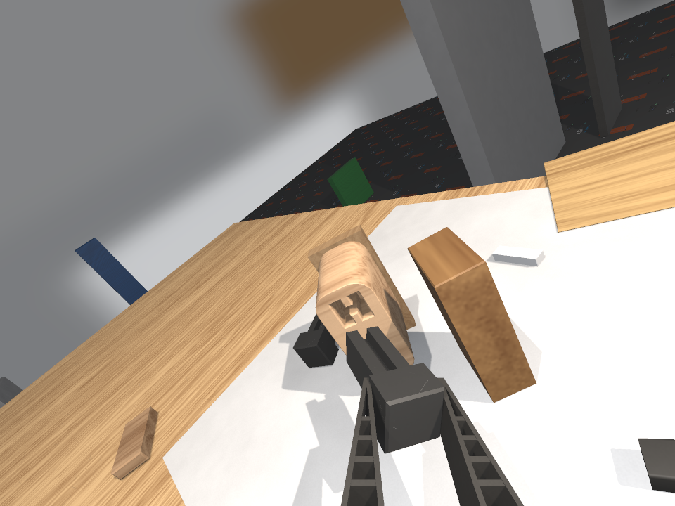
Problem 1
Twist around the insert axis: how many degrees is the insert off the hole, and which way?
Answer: 29°, clockwise

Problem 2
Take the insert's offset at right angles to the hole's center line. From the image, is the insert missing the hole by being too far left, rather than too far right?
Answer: No

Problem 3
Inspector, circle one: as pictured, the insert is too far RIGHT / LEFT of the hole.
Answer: Right

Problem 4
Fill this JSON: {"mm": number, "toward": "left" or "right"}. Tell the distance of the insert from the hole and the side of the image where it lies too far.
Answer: {"mm": 3.8, "toward": "right"}

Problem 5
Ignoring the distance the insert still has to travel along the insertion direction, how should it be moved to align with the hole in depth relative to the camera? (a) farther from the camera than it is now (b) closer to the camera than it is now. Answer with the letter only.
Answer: b

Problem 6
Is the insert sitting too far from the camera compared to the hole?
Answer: Yes

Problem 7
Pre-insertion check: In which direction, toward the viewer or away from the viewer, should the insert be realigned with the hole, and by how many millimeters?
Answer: Toward the viewer, 9.4 mm

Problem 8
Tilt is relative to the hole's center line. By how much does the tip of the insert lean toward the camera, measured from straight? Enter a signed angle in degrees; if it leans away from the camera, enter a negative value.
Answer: -8°

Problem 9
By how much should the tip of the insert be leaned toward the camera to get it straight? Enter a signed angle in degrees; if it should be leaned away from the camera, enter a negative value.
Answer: 8°

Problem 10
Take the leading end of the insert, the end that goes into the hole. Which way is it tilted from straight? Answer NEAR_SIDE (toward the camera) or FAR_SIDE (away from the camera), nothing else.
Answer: FAR_SIDE

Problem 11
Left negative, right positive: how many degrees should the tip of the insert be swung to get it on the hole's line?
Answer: 18°
